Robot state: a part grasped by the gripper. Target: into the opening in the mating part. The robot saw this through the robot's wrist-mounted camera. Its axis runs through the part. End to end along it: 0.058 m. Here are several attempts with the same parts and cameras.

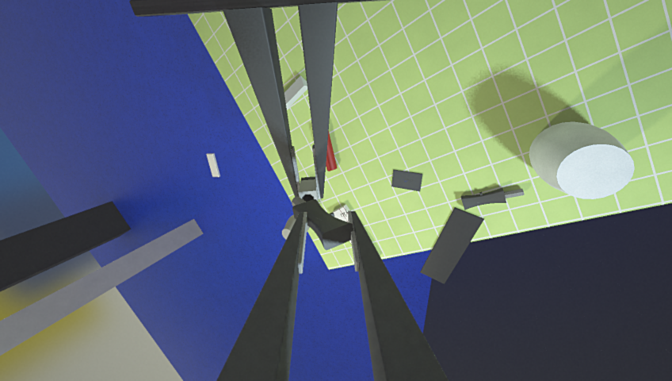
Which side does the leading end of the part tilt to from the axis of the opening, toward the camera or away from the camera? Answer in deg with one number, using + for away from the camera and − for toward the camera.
16
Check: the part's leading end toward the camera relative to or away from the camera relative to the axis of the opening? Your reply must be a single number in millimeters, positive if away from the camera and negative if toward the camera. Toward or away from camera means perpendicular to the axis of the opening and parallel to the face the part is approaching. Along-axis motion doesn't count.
2
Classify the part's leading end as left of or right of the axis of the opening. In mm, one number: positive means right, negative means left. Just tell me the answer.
-7
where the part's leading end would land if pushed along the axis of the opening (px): (296, 200)

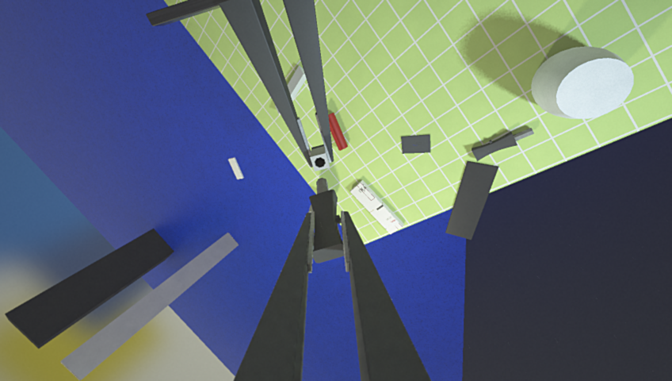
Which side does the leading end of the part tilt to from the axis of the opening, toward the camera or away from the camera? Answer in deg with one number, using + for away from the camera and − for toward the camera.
-10
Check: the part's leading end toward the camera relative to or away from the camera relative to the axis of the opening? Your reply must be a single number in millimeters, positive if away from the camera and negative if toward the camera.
3
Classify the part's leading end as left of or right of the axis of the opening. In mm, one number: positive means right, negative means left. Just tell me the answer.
2
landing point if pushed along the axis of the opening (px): (322, 166)

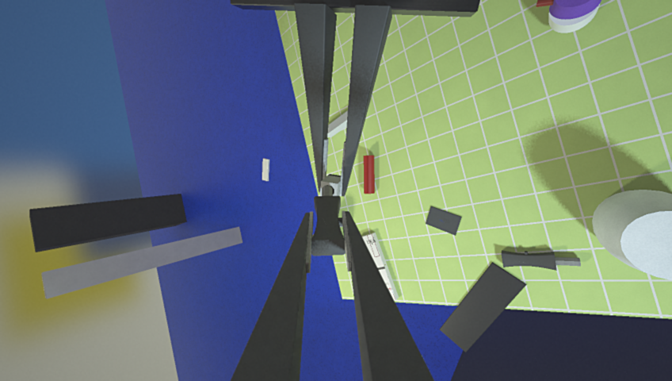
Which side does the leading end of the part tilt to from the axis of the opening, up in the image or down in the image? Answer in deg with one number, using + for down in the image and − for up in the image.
-11
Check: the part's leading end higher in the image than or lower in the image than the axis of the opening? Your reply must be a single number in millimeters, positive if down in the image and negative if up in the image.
-2
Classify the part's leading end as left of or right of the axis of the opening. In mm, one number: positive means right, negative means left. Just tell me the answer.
0
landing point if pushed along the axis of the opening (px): (328, 188)

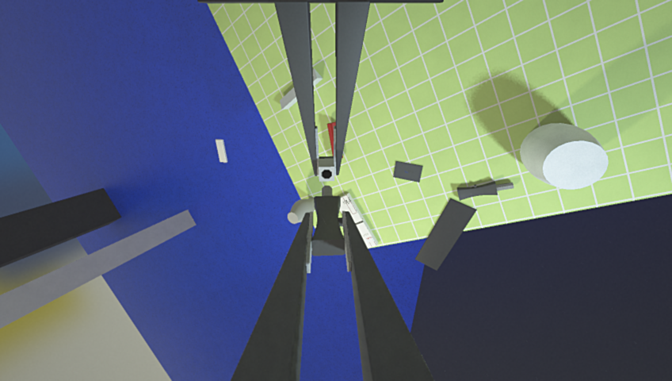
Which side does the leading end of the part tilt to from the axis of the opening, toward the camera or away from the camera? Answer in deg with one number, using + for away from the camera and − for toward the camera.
0
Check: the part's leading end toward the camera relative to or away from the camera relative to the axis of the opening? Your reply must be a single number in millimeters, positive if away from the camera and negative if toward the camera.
0
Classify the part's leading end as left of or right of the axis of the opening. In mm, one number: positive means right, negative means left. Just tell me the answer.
0
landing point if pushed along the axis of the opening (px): (326, 174)

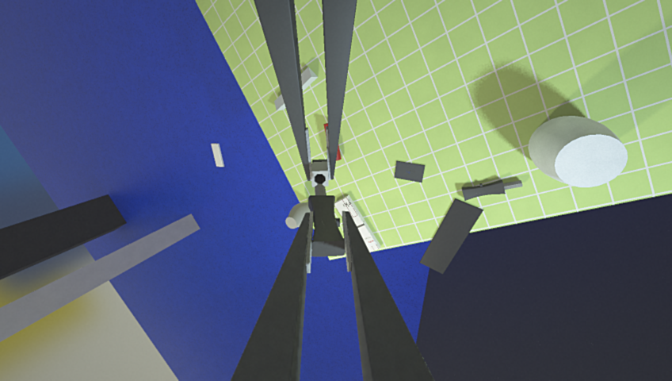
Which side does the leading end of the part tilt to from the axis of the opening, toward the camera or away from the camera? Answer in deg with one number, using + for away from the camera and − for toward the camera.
-2
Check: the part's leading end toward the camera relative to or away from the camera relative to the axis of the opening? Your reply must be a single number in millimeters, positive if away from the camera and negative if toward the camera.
2
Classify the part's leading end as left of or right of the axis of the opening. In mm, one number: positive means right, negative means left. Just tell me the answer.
0
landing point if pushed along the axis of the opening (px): (320, 181)

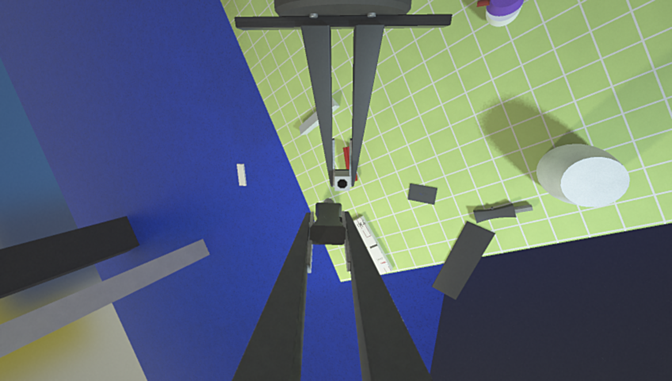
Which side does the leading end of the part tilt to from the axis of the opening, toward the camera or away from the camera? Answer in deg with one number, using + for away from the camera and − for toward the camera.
8
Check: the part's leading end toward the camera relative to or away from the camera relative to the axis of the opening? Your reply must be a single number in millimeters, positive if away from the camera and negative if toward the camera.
4
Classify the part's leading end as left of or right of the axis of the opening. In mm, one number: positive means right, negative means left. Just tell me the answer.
-9
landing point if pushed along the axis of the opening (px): (330, 188)

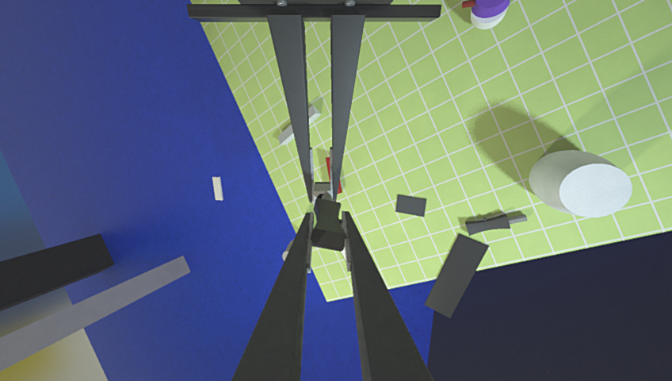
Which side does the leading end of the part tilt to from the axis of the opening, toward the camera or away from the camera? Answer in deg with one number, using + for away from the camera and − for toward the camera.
0
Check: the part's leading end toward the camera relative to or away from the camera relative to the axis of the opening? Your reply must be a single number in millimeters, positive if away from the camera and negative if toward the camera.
-1
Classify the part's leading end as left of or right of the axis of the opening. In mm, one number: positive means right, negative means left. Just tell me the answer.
3
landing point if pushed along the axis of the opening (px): (327, 197)

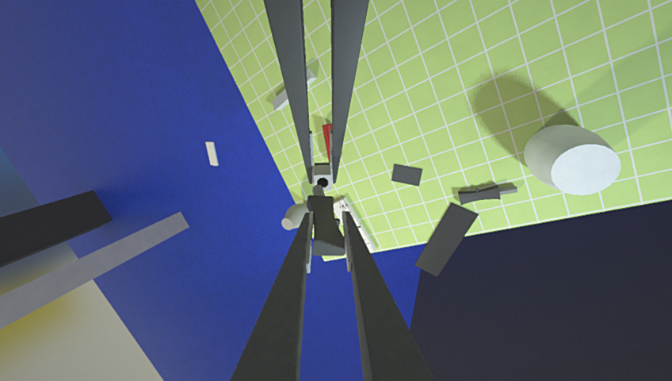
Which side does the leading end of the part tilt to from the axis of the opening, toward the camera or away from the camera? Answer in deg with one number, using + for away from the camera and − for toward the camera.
-1
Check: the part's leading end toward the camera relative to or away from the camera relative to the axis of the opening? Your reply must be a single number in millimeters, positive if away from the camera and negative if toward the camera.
1
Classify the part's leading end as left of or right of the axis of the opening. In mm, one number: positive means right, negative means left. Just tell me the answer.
-3
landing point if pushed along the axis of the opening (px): (317, 183)
